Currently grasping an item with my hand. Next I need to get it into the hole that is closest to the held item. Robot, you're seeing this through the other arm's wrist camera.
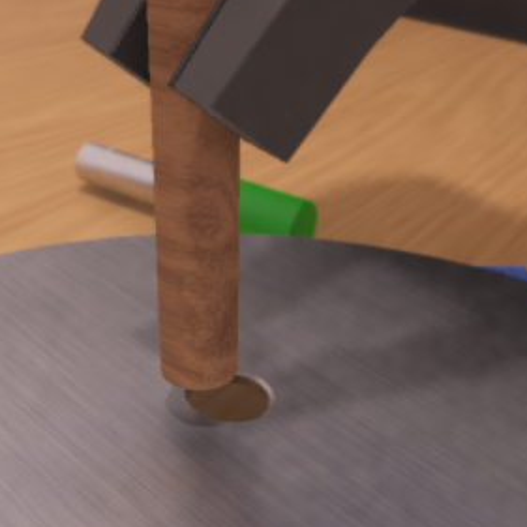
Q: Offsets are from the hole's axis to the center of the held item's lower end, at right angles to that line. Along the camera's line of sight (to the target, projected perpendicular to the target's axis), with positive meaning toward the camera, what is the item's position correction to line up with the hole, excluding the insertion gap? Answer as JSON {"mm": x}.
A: {"mm": -4.9}

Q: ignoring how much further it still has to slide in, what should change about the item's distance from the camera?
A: make it farther

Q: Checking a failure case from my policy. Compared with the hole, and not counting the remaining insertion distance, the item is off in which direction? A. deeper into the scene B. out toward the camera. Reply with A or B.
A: B

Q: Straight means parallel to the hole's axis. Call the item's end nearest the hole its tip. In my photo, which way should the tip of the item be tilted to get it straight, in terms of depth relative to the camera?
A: Away from the camera

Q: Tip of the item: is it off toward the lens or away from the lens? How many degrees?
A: Toward the lens, 1.6°

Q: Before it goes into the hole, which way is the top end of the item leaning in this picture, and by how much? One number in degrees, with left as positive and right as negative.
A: 4.8°

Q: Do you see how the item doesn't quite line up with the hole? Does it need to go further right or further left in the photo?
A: It needs to go further right.

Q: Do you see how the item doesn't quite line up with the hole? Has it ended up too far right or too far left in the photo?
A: It's ended up too far left.
